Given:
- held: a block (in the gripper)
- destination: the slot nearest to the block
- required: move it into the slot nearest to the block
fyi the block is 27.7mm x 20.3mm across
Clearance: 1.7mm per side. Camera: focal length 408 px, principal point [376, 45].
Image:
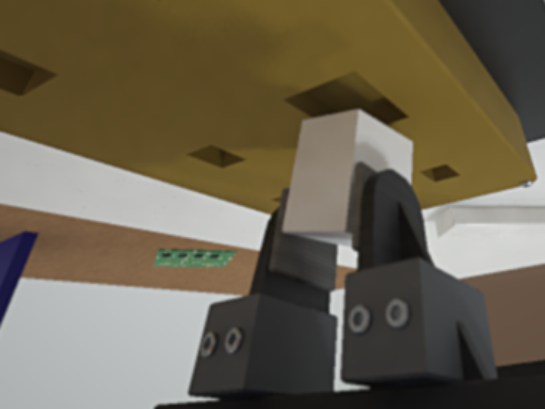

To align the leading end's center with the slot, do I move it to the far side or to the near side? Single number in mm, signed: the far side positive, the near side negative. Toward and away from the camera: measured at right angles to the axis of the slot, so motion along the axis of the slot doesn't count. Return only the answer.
-5.7
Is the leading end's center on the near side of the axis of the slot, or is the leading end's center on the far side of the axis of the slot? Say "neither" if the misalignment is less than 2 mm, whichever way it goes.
Far side
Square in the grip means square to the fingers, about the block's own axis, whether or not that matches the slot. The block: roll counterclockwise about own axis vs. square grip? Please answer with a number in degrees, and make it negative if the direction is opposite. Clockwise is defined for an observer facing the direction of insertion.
0
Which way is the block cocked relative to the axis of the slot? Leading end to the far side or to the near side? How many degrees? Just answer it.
Near side, 7°
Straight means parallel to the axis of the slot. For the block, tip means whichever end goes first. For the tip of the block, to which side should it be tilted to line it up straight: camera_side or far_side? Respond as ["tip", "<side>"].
["tip", "far_side"]
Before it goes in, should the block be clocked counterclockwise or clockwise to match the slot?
clockwise
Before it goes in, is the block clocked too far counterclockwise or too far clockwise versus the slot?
counterclockwise
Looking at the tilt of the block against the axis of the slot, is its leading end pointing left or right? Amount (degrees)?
Right, 9°
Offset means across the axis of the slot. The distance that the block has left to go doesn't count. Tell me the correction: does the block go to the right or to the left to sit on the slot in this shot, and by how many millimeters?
To the left, 2.7 millimeters
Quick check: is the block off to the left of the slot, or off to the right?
It's off to the right.
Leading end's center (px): [359, 130]
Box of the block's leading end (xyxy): [302, 108, 412, 148]
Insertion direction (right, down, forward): [-0.07, -0.79, 0.62]
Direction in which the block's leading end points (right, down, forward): [0.08, -0.85, 0.52]
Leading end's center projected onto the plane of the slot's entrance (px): [359, 117]
